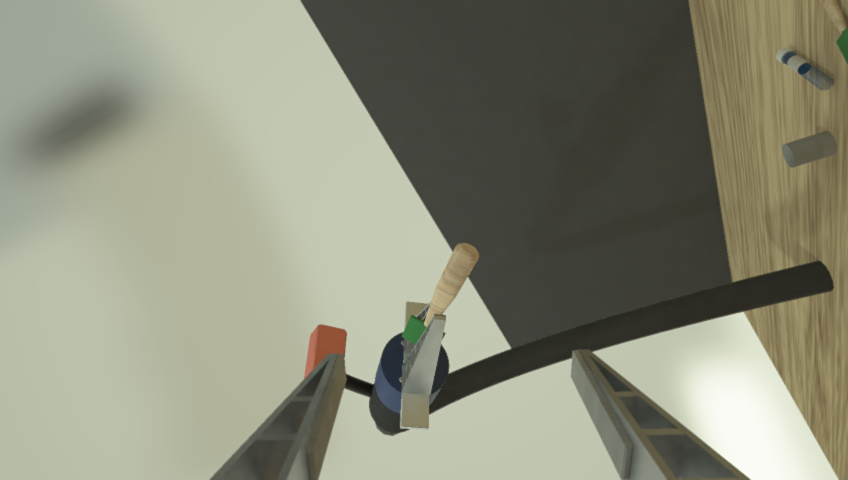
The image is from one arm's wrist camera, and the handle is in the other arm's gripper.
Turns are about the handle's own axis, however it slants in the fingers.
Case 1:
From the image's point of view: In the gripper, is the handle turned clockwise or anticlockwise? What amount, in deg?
24 degrees clockwise

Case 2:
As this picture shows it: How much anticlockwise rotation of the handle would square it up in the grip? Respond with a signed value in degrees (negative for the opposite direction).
+24

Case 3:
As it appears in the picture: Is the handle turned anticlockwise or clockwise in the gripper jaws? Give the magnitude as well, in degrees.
24 degrees clockwise

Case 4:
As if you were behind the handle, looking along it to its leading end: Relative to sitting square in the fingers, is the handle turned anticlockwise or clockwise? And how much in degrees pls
24 degrees anticlockwise
